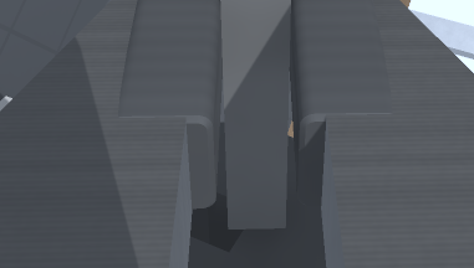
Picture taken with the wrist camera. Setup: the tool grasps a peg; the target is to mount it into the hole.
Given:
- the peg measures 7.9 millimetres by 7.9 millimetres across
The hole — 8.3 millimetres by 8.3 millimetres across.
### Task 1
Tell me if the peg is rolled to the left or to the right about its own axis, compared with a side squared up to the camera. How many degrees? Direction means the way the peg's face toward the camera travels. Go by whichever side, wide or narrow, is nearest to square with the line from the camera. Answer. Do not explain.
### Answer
0°
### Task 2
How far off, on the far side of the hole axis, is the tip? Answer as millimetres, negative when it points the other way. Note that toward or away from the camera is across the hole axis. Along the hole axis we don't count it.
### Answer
+1.1
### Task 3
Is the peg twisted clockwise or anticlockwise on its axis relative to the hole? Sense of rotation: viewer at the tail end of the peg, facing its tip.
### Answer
anticlockwise
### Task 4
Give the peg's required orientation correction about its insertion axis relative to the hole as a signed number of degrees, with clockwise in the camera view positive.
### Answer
27°
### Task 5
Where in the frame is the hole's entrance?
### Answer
[217, 219]
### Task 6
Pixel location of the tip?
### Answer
[256, 206]
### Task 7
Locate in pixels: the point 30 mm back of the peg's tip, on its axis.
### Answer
[256, 35]
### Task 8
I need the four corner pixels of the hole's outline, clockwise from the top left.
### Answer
[206, 188], [257, 208], [229, 252], [176, 230]
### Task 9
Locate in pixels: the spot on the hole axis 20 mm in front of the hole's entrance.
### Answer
[212, 111]
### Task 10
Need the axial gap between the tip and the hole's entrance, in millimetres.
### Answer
1.0 mm
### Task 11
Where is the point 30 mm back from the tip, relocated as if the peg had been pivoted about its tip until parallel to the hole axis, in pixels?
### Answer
[256, 35]
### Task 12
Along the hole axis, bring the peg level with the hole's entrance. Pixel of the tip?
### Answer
[256, 211]
